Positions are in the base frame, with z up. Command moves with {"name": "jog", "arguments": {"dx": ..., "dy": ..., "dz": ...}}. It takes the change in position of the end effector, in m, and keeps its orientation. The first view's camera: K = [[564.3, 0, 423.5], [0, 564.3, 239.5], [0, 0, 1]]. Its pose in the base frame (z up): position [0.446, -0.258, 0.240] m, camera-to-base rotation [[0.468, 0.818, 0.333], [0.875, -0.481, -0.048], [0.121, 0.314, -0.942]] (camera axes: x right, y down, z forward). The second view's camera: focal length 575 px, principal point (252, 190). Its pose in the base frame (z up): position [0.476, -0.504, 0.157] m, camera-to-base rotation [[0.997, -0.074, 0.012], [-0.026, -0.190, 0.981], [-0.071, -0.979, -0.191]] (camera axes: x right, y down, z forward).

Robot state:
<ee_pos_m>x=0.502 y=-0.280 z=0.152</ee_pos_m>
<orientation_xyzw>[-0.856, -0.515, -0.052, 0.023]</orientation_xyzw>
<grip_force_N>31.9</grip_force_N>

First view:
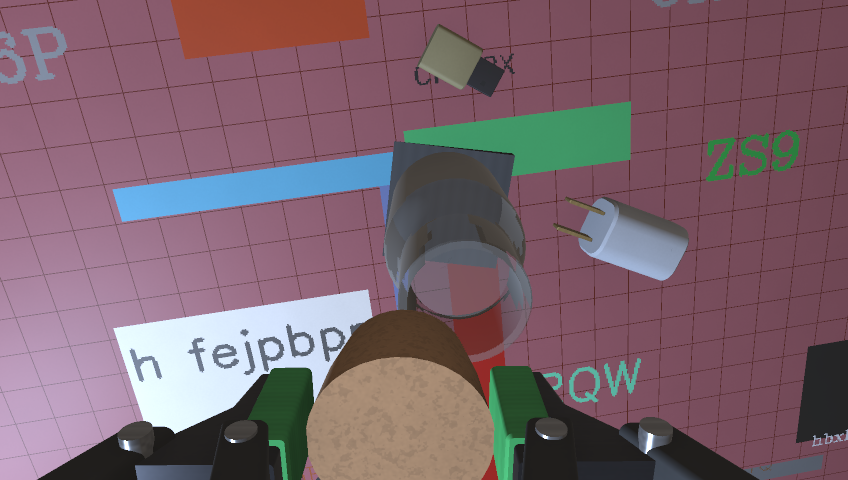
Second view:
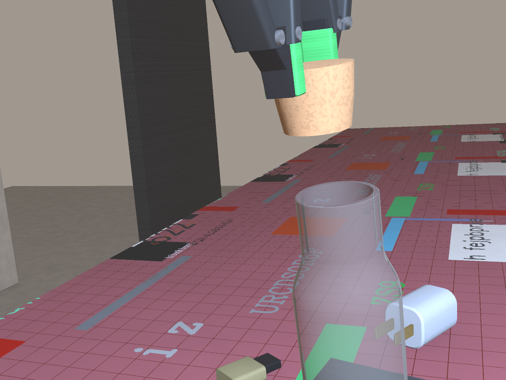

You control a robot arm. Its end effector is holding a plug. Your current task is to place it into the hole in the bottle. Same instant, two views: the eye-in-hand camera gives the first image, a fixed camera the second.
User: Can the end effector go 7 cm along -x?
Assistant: {"name": "jog", "arguments": {"dx": -0.070, "dy": 0.000, "dz": 0.000}}
